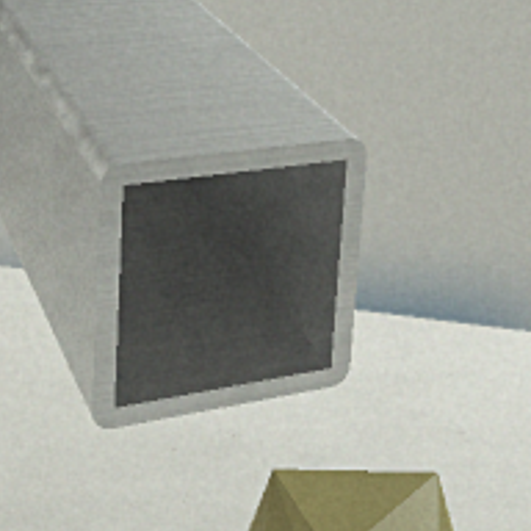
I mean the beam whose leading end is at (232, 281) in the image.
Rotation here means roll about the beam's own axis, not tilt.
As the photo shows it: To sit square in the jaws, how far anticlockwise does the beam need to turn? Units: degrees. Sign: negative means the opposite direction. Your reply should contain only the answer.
-18
